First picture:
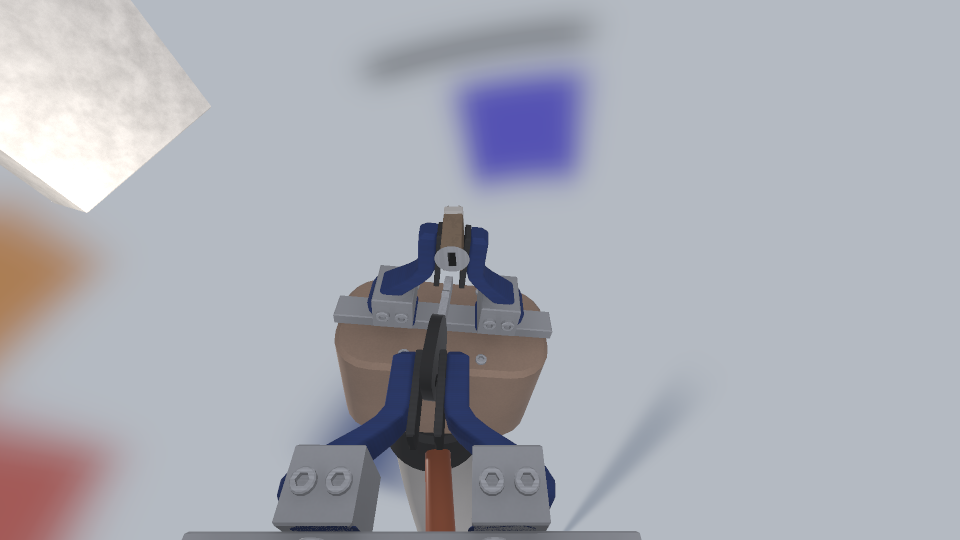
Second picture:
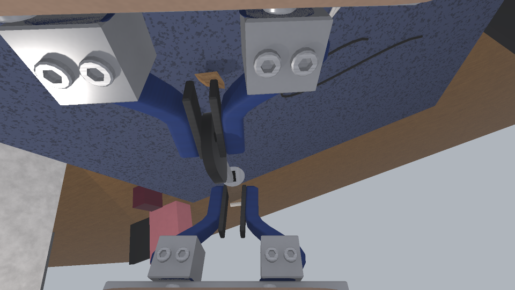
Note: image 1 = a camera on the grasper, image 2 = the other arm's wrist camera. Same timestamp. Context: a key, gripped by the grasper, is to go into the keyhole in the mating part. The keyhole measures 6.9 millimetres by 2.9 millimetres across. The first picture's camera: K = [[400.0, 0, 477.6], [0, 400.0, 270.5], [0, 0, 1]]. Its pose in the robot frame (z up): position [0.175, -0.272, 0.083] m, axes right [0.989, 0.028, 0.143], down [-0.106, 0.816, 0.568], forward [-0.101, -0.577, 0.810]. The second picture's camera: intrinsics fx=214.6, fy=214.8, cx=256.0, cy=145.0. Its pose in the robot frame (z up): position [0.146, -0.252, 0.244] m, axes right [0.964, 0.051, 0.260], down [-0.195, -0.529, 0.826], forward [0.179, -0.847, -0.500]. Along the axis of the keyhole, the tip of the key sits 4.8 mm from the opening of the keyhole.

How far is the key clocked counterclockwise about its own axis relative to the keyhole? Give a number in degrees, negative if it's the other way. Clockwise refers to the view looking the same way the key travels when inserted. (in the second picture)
-2
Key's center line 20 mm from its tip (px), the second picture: [221, 160]
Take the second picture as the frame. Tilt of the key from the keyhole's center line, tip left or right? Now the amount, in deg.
7° right
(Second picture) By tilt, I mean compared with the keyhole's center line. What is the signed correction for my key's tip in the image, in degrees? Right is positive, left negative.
-7°
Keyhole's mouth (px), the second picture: [232, 176]
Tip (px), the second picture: [230, 178]
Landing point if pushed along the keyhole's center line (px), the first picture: [450, 268]
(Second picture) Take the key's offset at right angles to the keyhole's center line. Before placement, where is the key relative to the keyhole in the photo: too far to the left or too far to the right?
It's too far to the left.
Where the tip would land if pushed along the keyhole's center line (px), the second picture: [231, 183]
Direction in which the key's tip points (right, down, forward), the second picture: [0.09, 0.51, 0.85]
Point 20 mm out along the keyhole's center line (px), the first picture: [449, 301]
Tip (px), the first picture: [449, 277]
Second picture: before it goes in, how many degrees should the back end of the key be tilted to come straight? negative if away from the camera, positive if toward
-9°
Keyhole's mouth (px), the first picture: [452, 259]
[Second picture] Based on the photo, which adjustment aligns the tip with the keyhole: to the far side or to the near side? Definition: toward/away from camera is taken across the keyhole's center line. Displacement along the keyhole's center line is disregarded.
Far side
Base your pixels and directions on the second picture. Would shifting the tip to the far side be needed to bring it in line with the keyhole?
Yes
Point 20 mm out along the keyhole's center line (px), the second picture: [229, 152]
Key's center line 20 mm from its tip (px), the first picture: [440, 327]
